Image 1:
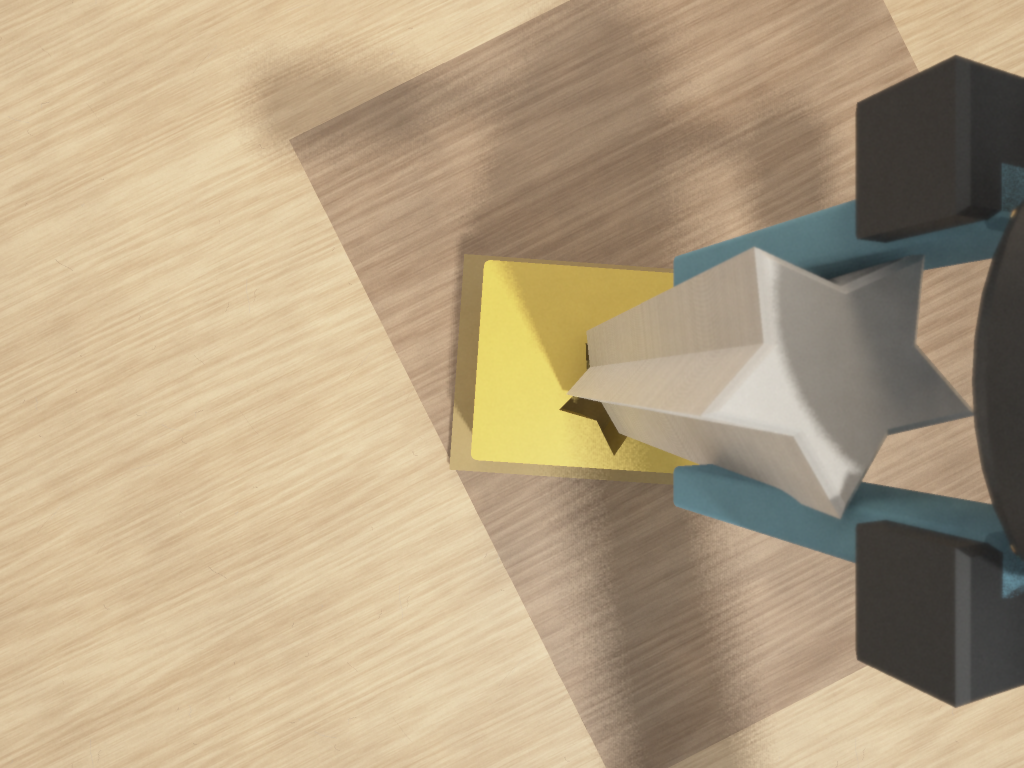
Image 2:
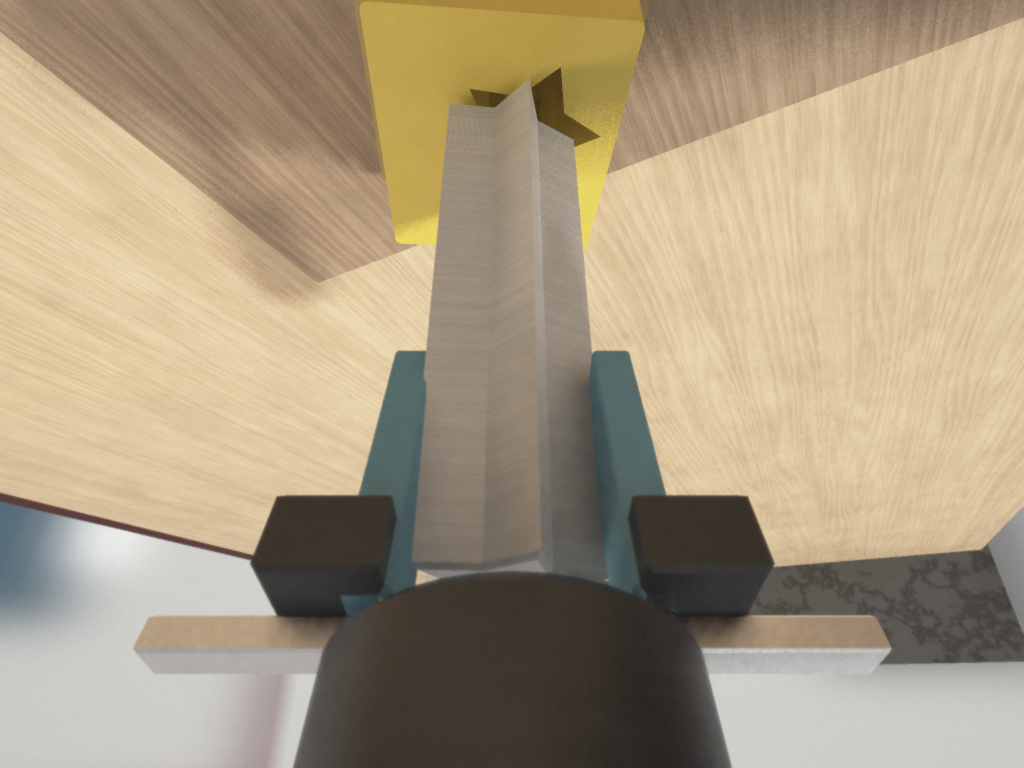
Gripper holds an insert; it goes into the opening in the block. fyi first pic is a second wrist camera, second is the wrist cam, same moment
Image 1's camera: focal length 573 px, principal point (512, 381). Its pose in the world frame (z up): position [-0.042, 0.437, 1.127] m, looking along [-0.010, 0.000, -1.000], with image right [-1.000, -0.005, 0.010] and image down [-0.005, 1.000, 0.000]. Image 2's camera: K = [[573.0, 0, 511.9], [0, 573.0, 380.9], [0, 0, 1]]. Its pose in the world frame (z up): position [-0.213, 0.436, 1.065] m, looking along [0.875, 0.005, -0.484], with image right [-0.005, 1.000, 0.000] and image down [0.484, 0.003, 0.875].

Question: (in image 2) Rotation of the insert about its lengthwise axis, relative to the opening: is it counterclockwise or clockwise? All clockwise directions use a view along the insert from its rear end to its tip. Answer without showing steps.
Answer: Counterclockwise
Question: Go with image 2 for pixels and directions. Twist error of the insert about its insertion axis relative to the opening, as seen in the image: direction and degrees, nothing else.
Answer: counterclockwise 4°
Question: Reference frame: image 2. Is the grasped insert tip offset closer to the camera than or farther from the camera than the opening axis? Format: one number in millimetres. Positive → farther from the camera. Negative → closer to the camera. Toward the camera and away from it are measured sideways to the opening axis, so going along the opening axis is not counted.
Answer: 0
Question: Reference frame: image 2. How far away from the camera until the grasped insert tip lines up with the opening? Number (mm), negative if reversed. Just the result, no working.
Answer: 0
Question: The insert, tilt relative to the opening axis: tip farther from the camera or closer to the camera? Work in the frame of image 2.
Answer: Farther
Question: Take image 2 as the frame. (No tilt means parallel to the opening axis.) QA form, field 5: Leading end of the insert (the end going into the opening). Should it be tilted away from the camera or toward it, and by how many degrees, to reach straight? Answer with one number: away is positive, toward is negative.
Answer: -2°
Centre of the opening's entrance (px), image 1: (618, 394)
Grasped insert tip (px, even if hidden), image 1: (618, 376)
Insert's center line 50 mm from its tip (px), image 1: (656, 375)
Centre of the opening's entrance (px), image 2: (528, 132)
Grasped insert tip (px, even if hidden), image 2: (507, 137)
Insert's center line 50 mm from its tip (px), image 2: (506, 248)
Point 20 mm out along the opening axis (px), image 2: (529, 174)
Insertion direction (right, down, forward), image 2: [0.00, -0.87, 0.48]
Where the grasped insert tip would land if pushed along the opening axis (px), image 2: (507, 133)
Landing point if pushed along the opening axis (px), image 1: (617, 376)
